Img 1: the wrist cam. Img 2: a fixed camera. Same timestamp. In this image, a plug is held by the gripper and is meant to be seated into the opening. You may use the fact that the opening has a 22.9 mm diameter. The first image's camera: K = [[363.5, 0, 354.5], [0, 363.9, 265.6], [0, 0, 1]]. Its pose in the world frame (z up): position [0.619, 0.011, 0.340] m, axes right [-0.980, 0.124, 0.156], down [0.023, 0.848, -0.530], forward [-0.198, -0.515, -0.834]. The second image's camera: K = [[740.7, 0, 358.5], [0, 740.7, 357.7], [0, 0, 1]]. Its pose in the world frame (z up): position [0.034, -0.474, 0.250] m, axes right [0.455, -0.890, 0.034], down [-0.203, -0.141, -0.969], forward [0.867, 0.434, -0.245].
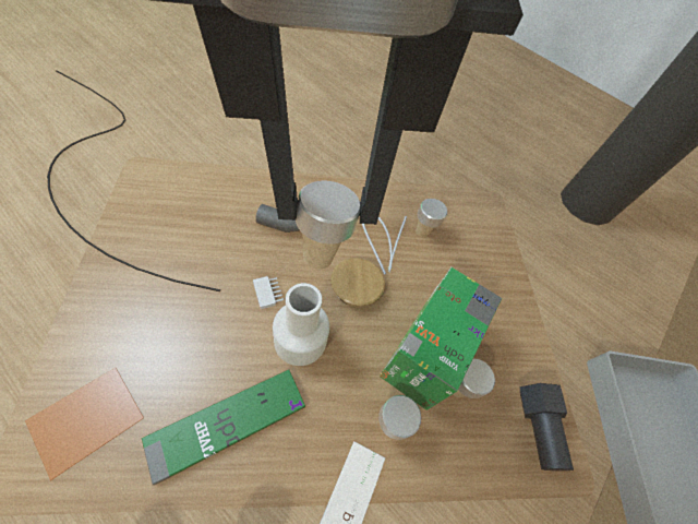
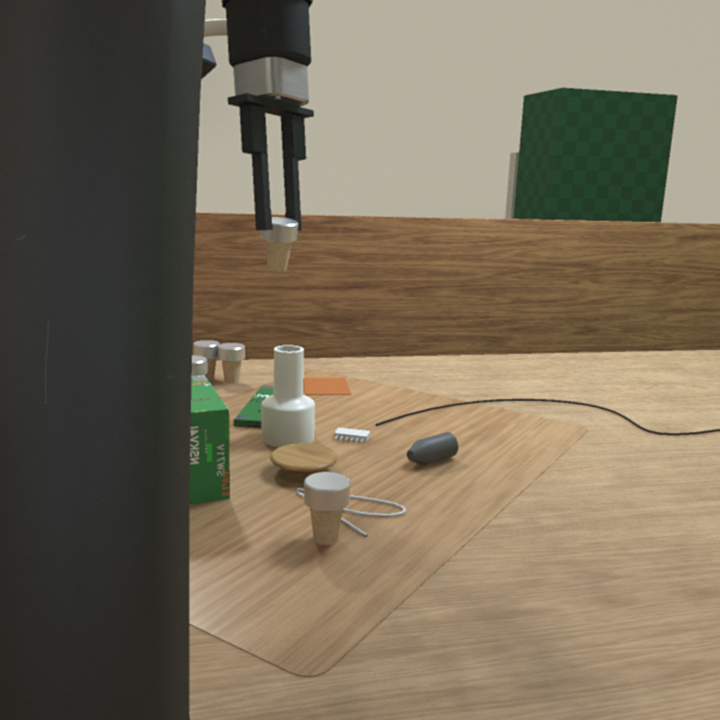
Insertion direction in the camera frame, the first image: [-0.16, 0.53, 0.83]
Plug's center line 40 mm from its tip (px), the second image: (279, 225)
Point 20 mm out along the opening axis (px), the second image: (289, 327)
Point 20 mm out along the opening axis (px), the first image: (305, 286)
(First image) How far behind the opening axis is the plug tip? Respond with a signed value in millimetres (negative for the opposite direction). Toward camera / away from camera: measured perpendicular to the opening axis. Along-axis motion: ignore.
-9.9
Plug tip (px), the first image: (318, 257)
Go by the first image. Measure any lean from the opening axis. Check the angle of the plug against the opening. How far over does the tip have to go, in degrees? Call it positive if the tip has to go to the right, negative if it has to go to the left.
+4°
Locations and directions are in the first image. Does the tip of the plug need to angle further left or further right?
Further right
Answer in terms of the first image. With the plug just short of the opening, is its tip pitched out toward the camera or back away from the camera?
Out toward the camera
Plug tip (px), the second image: (276, 269)
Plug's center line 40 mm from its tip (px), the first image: (329, 206)
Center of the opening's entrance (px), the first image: (303, 298)
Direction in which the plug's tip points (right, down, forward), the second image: [-0.11, 0.92, 0.37]
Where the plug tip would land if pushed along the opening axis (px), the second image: (276, 348)
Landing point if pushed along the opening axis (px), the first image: (311, 311)
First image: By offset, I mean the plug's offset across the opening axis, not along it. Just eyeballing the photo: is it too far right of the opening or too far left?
It's too far right.
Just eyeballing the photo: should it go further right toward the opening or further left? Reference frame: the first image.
It should go further left.
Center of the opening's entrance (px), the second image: (288, 348)
